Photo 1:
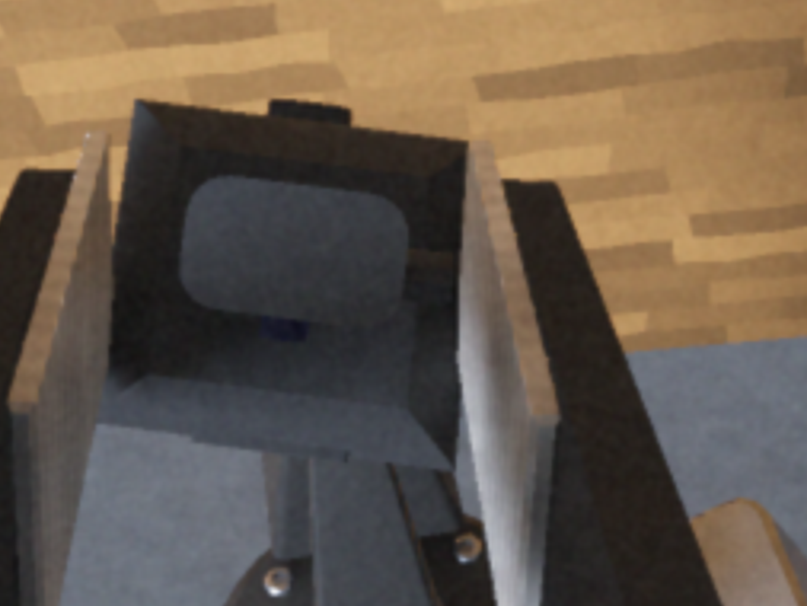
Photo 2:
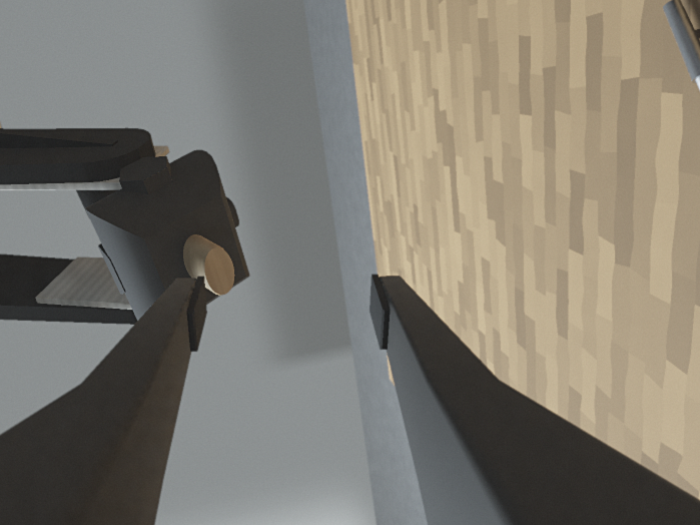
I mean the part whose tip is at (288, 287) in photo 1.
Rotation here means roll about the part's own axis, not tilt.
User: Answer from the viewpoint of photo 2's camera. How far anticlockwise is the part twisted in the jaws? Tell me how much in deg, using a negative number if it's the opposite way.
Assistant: 6
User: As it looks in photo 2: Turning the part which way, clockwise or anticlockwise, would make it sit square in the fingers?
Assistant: Clockwise
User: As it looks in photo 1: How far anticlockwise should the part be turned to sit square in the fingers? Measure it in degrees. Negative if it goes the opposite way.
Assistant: 6
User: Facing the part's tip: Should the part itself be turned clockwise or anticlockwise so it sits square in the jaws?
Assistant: Clockwise
